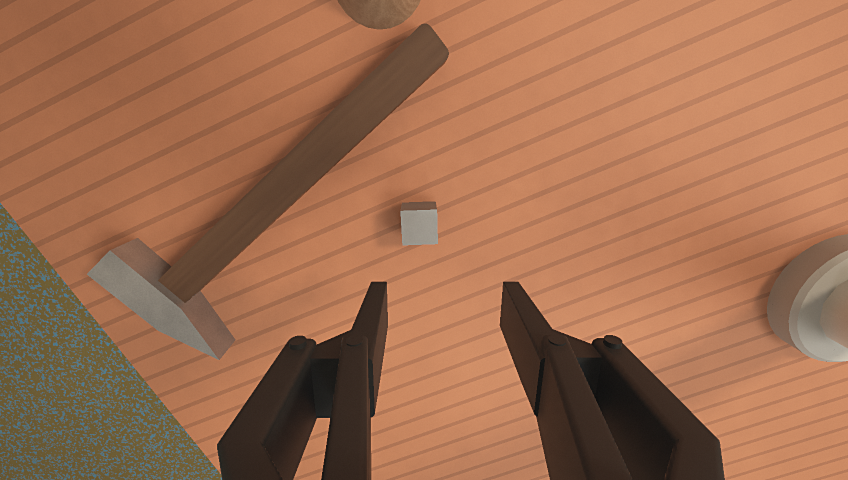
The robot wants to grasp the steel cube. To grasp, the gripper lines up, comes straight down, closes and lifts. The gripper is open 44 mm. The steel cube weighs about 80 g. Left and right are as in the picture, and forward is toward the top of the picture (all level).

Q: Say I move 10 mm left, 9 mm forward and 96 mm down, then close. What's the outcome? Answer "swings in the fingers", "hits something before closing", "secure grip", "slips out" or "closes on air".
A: secure grip

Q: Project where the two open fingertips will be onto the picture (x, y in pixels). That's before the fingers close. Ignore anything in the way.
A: [383, 215] and [454, 216]
